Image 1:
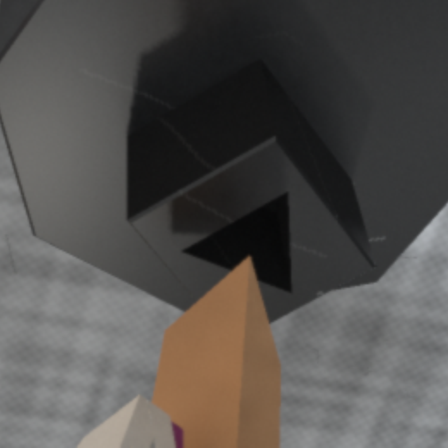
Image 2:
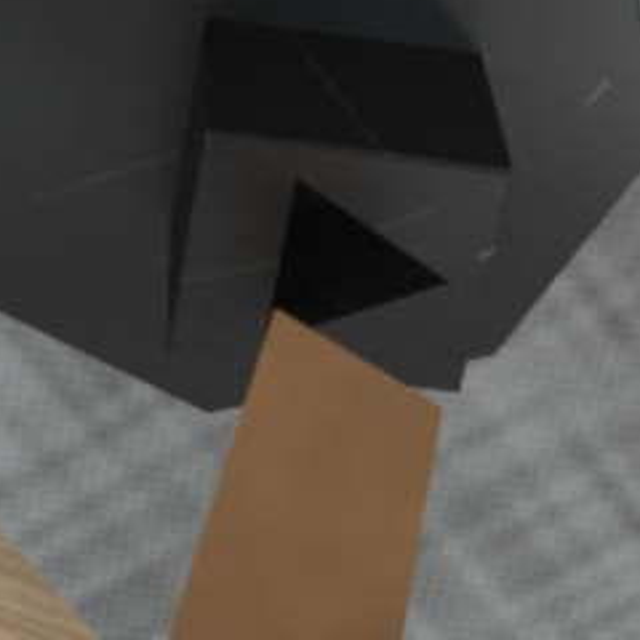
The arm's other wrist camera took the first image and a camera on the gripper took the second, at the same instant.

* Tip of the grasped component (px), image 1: [231, 317]
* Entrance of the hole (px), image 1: [253, 245]
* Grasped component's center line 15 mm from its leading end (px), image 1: [224, 399]
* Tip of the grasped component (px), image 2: [333, 395]
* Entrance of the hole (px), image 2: [336, 268]
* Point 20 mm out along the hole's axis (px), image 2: [357, 453]
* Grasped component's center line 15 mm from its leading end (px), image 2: [295, 541]
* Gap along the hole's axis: 9.6 mm
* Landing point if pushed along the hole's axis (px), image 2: [325, 310]
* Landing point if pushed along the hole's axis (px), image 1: [224, 260]

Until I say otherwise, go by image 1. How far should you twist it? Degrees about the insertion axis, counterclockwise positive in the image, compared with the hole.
-12

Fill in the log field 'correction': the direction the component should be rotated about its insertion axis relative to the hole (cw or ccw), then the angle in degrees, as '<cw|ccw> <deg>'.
cw 12

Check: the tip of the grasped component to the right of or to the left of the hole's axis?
Left

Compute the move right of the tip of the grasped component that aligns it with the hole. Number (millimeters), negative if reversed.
+3.8

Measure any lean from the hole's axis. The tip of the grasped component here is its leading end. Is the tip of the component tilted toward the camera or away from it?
away

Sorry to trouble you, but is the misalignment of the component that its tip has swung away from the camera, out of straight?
Yes

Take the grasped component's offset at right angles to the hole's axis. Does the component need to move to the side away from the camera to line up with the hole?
No

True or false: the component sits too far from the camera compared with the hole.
True

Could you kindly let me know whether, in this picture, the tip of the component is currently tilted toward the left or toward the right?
The tip is tilted toward the right.

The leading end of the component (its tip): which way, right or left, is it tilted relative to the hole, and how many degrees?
Right, 7°

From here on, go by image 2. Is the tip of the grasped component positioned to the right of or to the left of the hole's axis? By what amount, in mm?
1.3 mm left

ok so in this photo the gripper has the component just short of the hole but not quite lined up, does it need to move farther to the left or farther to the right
farther to the right

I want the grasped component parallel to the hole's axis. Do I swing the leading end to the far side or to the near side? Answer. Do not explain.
Near side

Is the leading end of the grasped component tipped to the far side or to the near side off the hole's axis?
Far side
